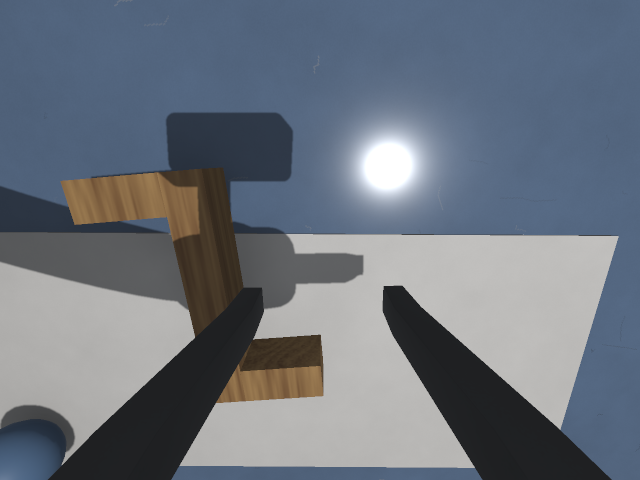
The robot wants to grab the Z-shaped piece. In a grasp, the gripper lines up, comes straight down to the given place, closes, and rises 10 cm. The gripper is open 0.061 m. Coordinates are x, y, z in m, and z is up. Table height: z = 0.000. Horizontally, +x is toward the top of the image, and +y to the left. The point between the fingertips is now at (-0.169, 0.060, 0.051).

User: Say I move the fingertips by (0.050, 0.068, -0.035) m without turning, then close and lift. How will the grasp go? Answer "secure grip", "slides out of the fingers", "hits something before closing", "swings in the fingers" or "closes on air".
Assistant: hits something before closing

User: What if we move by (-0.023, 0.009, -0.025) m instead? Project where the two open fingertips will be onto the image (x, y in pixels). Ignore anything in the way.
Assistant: (257, 315) and (356, 314)

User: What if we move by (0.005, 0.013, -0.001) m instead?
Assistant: (237, 290) and (357, 289)
